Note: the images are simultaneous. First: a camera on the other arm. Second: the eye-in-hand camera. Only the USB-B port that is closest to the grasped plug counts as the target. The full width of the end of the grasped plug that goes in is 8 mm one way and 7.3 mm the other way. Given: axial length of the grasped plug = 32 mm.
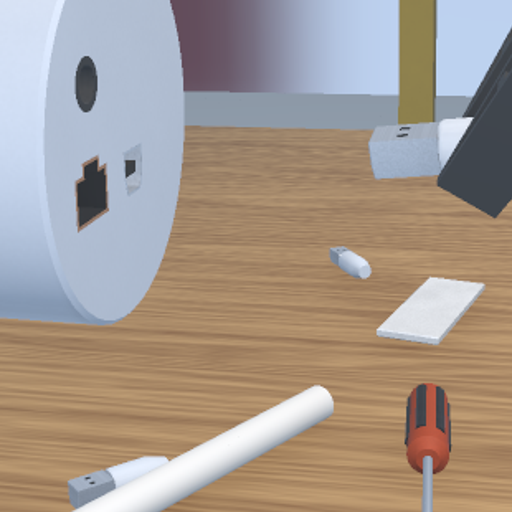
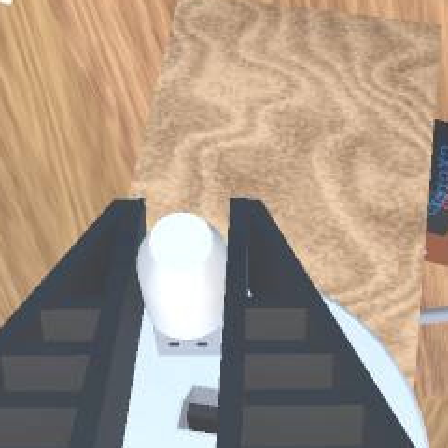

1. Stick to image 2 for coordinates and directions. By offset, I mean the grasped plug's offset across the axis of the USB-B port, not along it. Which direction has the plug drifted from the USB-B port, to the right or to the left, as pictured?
It has drifted to the left.

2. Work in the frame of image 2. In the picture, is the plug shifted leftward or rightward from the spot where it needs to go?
It's shifted leftward.

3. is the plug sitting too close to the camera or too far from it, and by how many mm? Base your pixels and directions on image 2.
too close to the camera, 4.6 mm

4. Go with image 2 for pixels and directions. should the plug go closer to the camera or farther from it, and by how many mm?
farther from the camera, 4.6 mm

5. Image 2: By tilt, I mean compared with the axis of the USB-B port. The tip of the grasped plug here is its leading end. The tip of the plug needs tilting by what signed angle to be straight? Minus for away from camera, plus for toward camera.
+7°

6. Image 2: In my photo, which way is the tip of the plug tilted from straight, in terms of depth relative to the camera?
Away from the camera

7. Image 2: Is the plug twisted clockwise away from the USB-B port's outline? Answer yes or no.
No

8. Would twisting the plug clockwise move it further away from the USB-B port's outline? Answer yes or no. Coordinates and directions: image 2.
No
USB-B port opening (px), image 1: (133, 170)
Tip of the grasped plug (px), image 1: (374, 153)
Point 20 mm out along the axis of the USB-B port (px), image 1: (237, 174)
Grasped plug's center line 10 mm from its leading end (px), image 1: (430, 150)
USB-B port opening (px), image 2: (206, 410)
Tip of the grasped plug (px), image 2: (190, 328)
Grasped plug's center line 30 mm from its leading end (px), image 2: (181, 247)
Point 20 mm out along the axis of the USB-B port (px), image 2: (201, 365)
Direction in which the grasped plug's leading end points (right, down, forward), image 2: [-0.05, 0.48, 0.88]
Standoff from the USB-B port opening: 45.1 mm
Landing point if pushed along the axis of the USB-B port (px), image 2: (202, 438)
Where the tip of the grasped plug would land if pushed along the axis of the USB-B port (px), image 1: (131, 145)

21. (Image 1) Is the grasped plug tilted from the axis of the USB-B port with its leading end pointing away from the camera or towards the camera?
Away

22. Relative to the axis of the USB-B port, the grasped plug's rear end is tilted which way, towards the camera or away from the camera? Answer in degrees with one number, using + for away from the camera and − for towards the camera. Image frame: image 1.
-3
